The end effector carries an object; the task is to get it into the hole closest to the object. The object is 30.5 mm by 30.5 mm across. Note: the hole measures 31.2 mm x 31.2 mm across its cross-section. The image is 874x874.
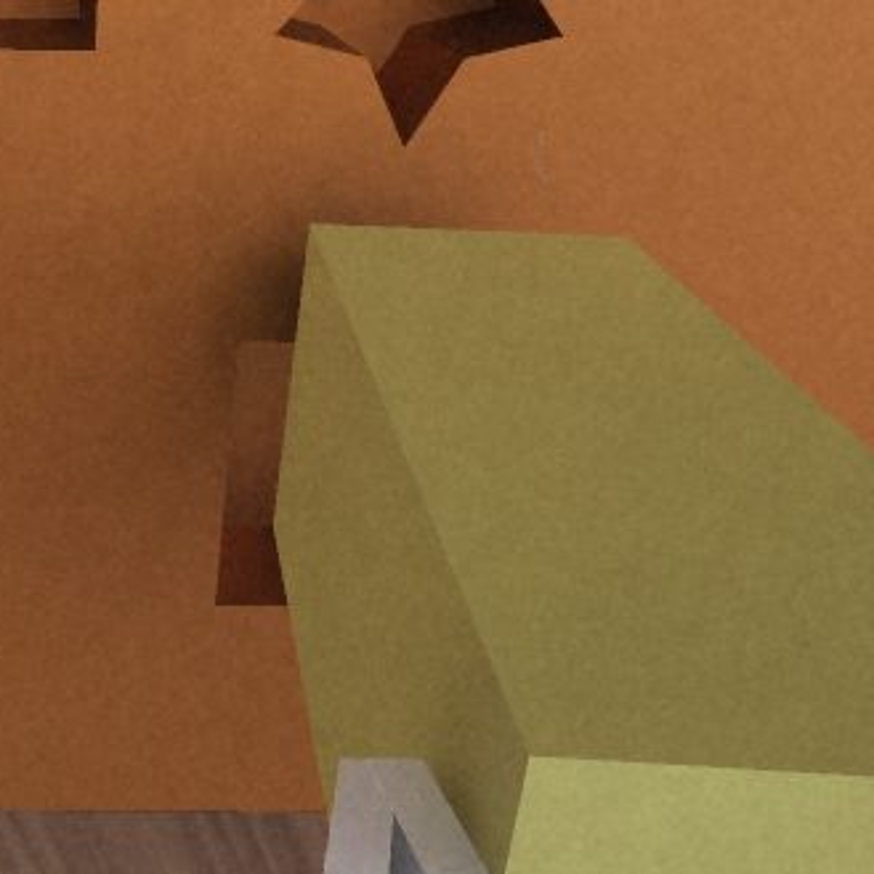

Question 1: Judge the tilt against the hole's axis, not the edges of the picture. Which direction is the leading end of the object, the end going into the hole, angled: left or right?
right
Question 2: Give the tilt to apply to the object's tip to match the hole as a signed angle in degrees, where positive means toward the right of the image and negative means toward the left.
-5°
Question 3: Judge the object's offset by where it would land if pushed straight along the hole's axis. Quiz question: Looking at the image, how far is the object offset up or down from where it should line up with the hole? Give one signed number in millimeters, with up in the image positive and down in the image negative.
+16.3 mm
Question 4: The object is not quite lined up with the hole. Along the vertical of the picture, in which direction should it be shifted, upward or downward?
Downward
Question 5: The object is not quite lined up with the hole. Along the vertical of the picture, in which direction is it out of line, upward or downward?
Upward
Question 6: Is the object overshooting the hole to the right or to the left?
right
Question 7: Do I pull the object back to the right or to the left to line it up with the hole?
left
